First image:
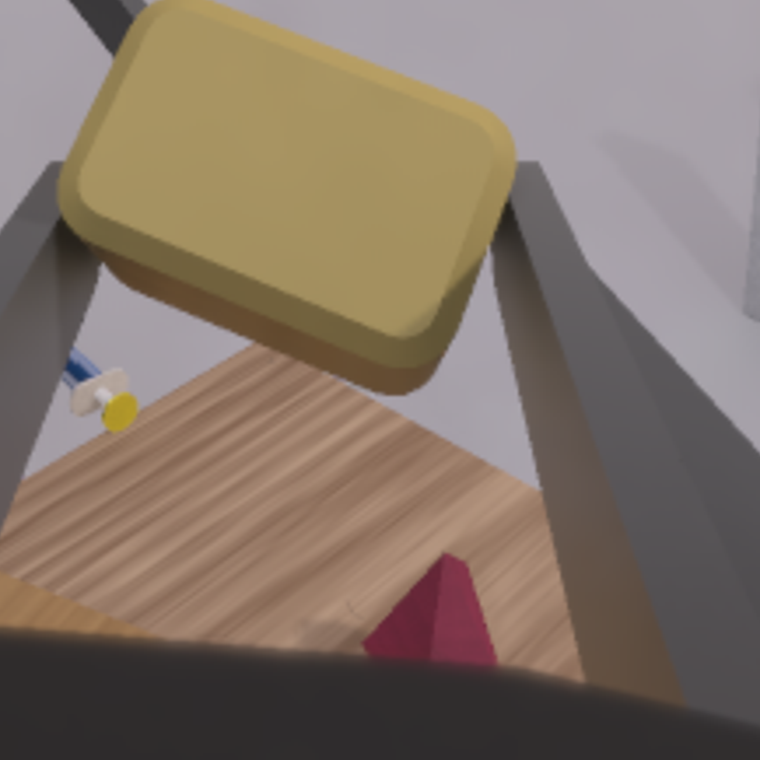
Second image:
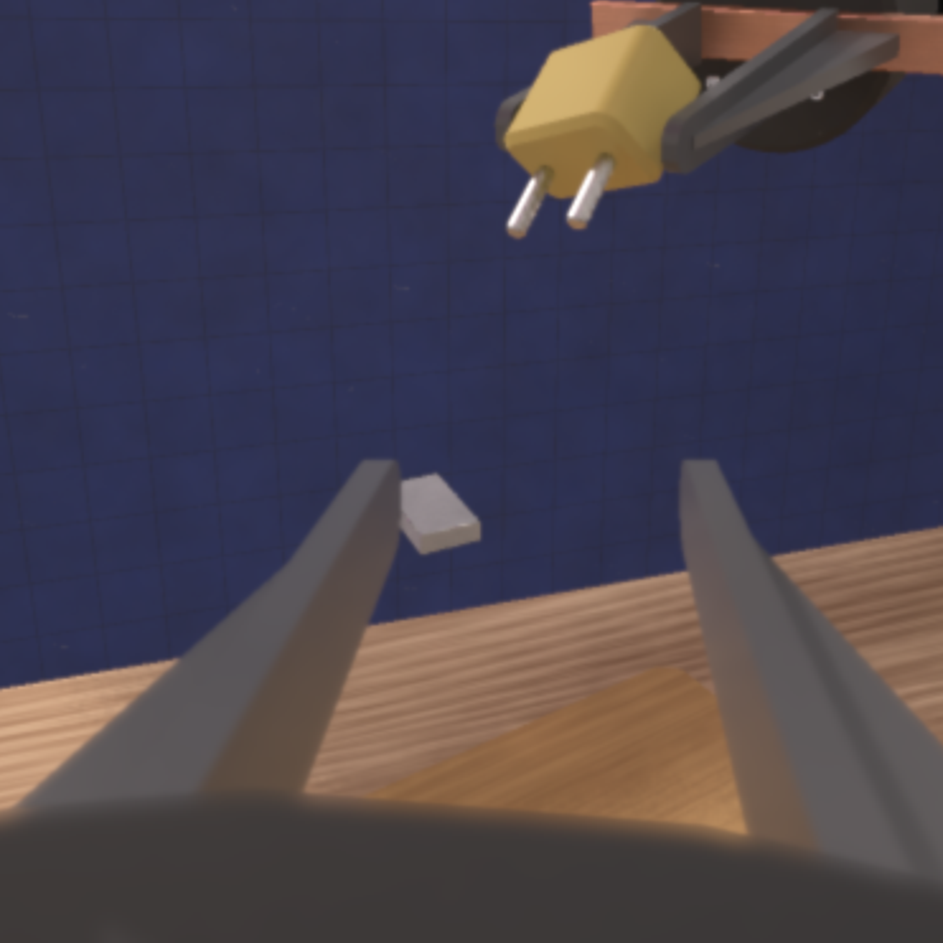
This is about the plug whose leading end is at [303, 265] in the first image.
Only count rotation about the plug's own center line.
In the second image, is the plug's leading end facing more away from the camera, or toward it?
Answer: toward

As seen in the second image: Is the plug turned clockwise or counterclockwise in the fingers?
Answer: counterclockwise

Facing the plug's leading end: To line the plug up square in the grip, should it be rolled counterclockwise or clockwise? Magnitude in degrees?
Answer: 22° clockwise

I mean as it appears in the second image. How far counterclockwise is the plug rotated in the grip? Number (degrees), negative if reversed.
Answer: +22

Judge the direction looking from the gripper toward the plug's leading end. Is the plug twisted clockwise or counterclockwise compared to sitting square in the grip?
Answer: clockwise
